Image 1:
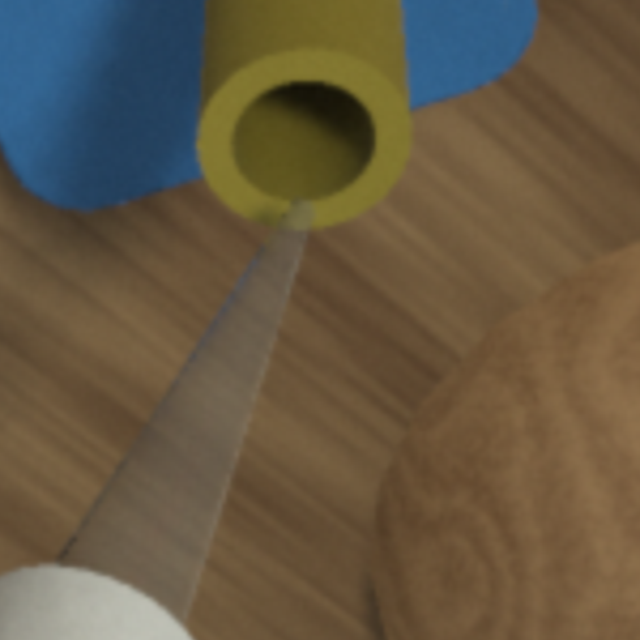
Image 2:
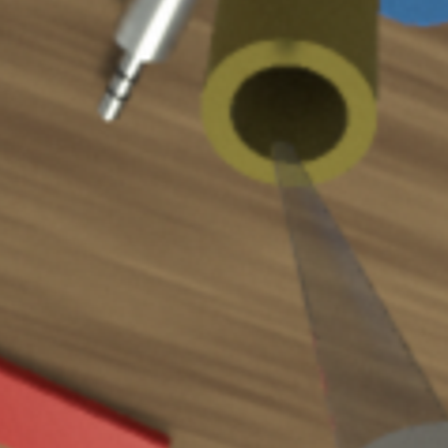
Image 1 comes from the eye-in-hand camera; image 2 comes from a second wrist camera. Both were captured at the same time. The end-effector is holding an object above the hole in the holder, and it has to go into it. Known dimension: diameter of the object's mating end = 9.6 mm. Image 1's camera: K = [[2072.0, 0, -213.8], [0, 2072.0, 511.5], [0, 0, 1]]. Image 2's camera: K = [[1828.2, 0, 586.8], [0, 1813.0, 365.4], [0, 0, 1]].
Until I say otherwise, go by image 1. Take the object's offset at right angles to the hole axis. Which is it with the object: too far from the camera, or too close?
Too far from the camera, 1.2 mm.

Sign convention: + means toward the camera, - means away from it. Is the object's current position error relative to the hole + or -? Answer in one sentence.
The error is -.

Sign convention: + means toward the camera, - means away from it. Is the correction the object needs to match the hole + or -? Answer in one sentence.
The correction is +.

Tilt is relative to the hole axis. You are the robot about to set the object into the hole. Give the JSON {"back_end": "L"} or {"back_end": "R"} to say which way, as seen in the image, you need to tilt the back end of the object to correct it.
{"back_end": "R"}
